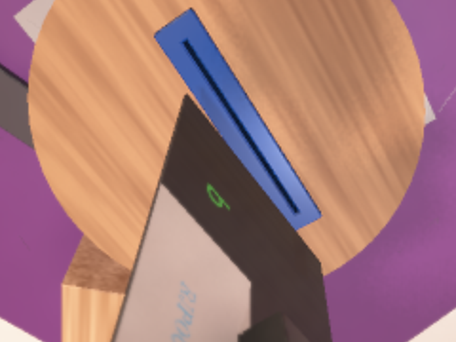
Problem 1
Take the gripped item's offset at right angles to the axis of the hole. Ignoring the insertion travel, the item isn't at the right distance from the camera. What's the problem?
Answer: It's too far from the camera.
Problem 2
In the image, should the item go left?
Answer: Yes
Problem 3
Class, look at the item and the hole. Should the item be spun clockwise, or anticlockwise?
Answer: clockwise
